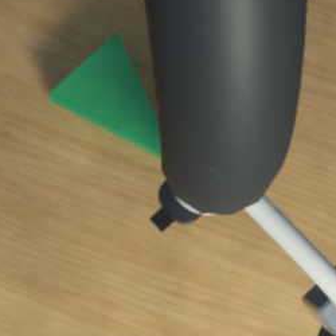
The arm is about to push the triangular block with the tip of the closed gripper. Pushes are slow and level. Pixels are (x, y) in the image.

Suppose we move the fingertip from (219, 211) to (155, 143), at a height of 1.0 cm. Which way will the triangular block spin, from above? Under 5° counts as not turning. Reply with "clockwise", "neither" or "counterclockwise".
neither
